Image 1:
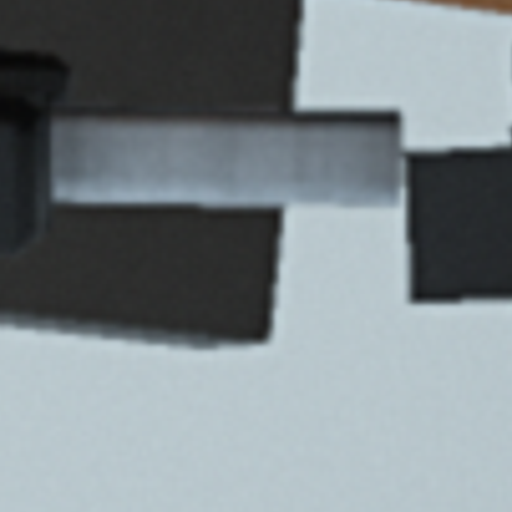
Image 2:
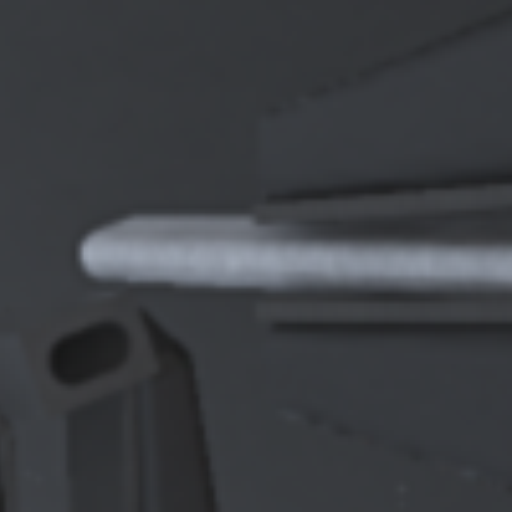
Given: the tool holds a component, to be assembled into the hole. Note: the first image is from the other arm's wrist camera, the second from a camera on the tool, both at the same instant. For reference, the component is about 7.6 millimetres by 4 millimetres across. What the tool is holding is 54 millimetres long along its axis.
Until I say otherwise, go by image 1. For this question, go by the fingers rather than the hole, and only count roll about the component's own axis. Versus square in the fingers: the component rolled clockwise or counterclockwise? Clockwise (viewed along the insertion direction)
Counterclockwise
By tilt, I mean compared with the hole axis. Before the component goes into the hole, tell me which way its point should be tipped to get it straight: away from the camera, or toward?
Toward
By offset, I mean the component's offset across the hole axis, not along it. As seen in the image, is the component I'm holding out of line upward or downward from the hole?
upward
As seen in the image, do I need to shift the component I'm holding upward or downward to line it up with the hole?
downward
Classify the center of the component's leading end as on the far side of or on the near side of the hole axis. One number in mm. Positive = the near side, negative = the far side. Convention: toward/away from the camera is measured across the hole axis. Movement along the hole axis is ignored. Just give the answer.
-7.4
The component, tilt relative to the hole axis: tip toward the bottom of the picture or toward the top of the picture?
Down
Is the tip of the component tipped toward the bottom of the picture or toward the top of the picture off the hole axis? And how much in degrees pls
4° down
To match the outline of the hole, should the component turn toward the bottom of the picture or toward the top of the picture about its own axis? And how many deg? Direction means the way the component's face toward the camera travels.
0°
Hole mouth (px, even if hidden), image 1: (409, 227)
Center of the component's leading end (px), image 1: (400, 158)
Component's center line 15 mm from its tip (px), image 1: (207, 155)
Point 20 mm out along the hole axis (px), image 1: (144, 240)
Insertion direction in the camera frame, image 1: [0.96, -0.05, -0.29]
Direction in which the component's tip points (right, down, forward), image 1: [0.99, 0.02, -0.17]
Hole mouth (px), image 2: (90, 353)
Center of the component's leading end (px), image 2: (120, 247)
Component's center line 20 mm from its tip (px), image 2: (257, 251)
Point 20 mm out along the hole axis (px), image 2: (199, 342)
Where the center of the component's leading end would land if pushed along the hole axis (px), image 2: (115, 248)
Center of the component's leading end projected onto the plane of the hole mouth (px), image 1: (412, 158)
